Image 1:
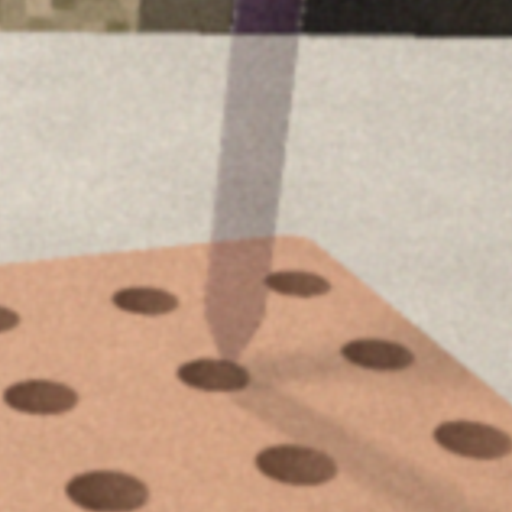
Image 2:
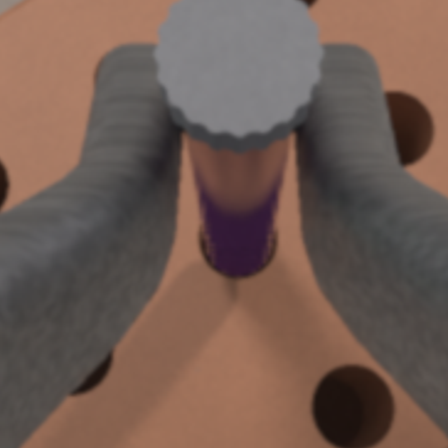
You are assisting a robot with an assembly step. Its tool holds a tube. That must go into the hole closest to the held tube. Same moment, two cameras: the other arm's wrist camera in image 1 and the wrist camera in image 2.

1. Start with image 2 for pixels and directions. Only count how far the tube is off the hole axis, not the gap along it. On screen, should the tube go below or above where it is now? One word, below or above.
above
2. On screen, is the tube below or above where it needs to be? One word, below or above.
below
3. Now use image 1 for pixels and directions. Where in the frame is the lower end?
[228, 361]
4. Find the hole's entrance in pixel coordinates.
[213, 375]
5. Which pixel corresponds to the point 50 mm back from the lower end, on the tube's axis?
[267, 12]
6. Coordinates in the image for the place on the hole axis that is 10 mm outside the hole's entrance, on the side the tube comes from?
[220, 312]
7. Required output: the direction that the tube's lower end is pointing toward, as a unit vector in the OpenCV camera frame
[-0.02, 0.86, 0.50]
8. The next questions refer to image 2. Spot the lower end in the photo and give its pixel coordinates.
[238, 249]
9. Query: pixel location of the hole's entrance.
[238, 237]
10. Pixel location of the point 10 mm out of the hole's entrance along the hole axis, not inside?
[238, 227]
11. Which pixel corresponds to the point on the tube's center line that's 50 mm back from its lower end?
[238, 186]
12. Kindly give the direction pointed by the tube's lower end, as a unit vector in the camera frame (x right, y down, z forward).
[0.00, 0.33, 0.94]
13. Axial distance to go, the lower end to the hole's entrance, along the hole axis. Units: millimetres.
2.6 mm
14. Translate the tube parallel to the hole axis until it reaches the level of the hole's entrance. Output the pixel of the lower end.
[238, 251]
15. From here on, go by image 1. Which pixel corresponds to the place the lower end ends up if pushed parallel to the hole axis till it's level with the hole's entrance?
[226, 377]
